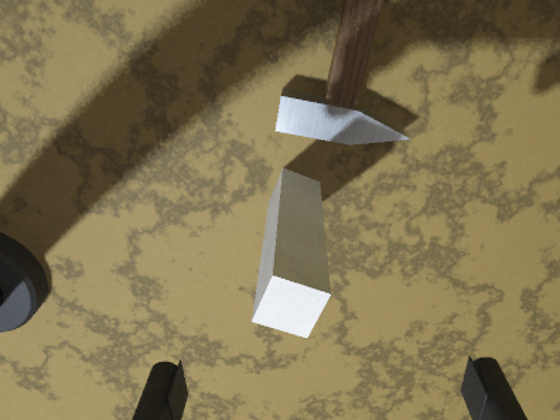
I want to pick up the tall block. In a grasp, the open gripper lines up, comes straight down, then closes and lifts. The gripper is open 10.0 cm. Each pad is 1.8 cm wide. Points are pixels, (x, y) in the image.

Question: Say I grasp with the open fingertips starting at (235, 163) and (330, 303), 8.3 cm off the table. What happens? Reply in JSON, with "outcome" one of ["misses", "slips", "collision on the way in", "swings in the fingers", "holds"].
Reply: {"outcome": "holds"}
